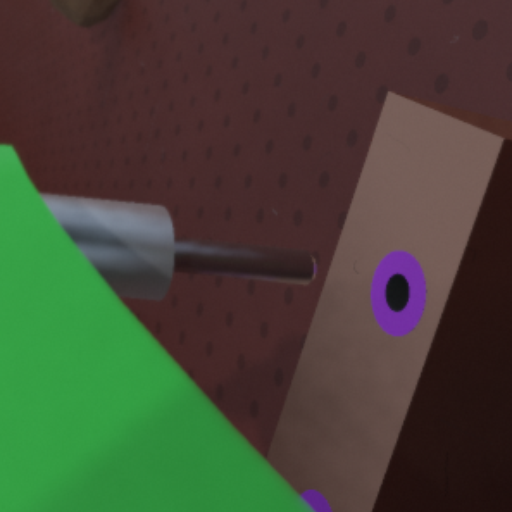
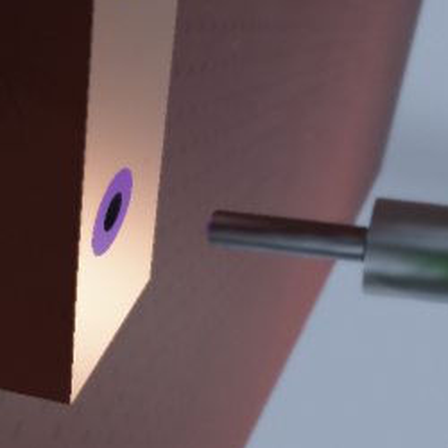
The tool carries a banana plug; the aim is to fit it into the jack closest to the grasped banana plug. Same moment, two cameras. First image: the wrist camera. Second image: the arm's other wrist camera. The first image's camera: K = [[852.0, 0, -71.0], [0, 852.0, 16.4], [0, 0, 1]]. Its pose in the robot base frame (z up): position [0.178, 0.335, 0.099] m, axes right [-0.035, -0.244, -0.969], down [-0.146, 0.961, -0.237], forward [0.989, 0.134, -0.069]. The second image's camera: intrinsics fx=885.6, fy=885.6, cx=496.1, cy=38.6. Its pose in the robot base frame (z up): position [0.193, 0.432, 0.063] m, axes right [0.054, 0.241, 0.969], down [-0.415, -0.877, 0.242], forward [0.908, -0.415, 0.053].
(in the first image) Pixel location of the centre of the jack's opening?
(397, 292)
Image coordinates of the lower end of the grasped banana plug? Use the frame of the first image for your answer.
(310, 267)
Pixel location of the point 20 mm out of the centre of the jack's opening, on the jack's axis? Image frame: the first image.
(235, 255)
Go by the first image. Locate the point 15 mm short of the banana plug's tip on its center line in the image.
(184, 255)
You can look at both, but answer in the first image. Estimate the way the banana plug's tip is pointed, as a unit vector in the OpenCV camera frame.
[0.99, 0.11, 0.03]
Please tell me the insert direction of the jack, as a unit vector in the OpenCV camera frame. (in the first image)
[0.97, 0.24, 0.07]
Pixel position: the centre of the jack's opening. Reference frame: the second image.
(112, 211)
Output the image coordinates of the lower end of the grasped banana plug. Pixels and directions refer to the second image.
(209, 227)
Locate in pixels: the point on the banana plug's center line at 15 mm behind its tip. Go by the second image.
(344, 242)
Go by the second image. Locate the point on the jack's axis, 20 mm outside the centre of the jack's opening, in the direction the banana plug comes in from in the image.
(293, 253)
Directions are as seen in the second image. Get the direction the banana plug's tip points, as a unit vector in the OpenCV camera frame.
[-0.99, -0.11, -0.01]
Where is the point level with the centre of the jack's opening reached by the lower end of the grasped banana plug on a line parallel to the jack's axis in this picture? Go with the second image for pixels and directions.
(117, 205)
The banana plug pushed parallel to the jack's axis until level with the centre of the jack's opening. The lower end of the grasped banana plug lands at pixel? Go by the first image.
(391, 286)
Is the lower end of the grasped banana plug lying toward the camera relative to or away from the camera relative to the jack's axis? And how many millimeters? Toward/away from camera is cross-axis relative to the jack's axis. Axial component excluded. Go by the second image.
1.1 mm away
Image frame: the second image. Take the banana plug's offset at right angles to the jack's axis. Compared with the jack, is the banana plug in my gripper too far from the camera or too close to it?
It's too far from the camera.
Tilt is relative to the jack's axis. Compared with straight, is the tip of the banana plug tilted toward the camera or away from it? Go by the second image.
The tip is tilted 4° away from the camera.
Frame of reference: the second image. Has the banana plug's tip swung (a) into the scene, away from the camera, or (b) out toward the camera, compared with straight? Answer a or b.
a
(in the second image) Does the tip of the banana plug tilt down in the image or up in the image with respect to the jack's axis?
down
